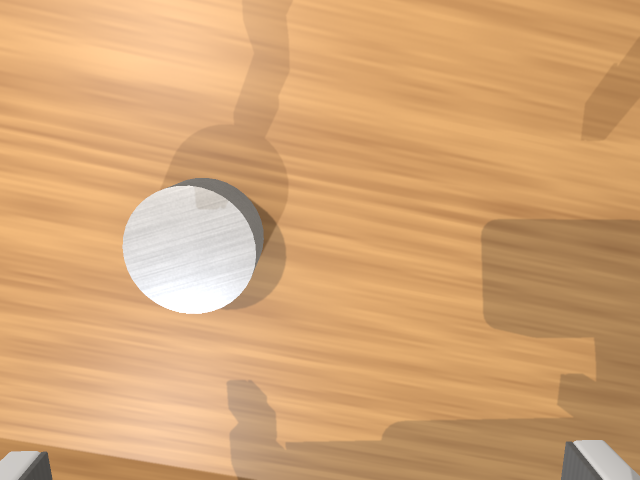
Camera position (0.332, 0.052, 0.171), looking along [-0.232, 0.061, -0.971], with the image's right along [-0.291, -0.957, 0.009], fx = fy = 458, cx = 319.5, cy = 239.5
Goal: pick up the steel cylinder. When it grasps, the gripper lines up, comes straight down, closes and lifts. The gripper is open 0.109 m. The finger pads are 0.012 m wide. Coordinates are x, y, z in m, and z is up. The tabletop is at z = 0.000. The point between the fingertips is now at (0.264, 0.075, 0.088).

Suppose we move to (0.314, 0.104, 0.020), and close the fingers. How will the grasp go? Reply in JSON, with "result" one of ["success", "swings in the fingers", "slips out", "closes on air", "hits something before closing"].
{"result": "success"}

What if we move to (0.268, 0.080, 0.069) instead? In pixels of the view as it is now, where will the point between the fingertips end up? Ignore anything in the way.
(284, 408)

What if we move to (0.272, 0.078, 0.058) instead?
(289, 370)

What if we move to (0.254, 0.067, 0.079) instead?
(352, 470)
